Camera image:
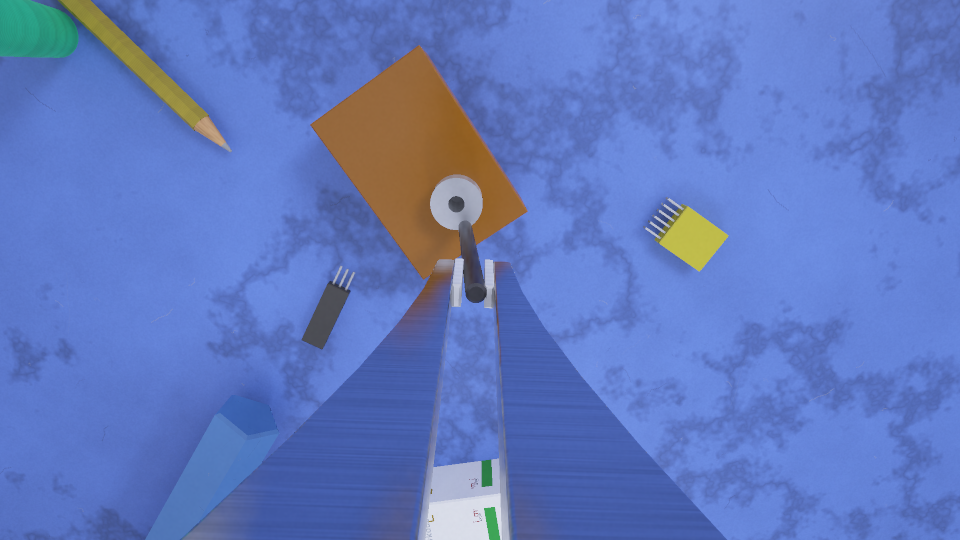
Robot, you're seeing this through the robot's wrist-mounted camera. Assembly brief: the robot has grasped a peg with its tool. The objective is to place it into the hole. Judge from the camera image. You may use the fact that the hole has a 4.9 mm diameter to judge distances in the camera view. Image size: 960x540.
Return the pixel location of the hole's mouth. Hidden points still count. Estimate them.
(456, 204)
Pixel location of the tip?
(465, 226)
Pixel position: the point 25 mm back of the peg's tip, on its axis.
(468, 246)
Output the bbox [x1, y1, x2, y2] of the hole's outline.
[448, 196, 464, 212]
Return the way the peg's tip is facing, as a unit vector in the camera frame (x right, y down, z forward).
[-0.06, -0.27, 0.96]
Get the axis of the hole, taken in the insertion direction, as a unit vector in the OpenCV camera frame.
[-0.01, -0.28, 0.96]
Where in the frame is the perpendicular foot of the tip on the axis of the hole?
(456, 205)
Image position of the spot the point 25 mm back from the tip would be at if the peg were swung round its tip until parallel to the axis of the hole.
(463, 247)
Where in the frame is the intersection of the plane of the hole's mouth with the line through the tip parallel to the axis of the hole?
(465, 225)
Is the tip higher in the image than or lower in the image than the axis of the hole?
Lower
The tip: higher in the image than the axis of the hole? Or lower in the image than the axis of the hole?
Lower
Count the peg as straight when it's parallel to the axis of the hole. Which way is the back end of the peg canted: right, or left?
It's canted right.
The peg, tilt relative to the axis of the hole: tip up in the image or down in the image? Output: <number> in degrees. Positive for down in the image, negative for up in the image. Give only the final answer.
0
